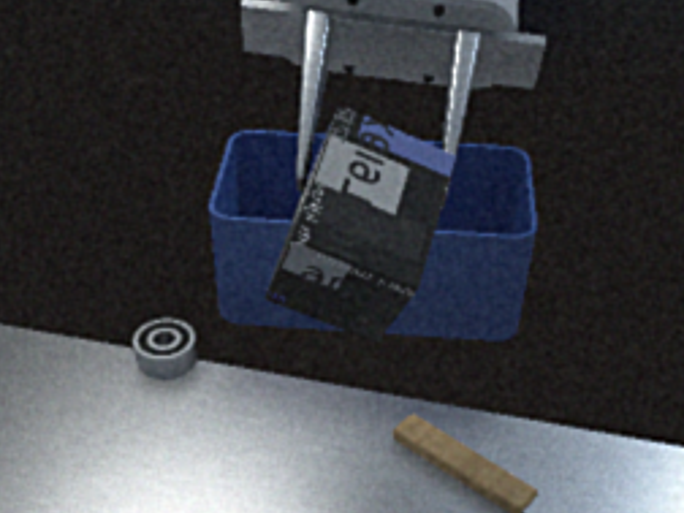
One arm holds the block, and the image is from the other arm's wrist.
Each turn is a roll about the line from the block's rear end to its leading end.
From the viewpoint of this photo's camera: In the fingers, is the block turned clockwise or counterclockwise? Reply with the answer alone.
clockwise
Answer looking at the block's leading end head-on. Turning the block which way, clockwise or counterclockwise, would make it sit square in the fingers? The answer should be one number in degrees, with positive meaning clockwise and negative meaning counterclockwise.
-15
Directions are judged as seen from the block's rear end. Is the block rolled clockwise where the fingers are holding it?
no
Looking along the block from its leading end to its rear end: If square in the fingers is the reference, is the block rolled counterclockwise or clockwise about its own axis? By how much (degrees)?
15° clockwise
